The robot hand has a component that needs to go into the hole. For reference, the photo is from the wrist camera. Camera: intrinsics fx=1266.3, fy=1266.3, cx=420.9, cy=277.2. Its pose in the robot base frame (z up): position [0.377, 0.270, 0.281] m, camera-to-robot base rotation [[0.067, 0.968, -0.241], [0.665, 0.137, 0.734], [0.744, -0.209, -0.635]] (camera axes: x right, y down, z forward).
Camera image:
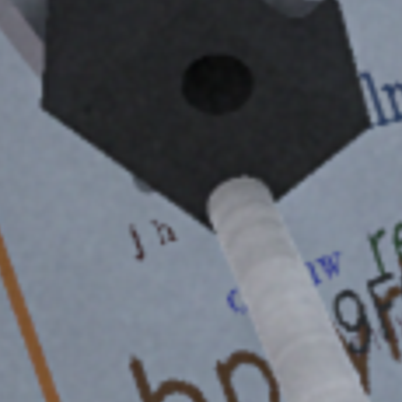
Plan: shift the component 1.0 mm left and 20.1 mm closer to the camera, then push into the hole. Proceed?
No. Tilt the component's back end 10.8° left, pivoting on its tip. Then make that move, and push it straight in.
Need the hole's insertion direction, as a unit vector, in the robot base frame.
[-0.83, 0.32, -0.46]
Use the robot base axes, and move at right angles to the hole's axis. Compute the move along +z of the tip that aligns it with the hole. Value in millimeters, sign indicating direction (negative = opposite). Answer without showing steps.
11.1
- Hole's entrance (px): (217, 84)
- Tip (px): (239, 203)
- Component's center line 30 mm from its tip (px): (299, 340)
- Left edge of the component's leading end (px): (207, 210)
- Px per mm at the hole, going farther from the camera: 6.2
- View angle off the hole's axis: 33.3°
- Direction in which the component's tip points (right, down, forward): [-0.36, -0.63, 0.69]
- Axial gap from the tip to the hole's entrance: 1.0 mm
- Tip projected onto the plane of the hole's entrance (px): (238, 199)
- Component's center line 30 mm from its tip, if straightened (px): (256, 347)
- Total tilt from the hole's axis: 10.8°
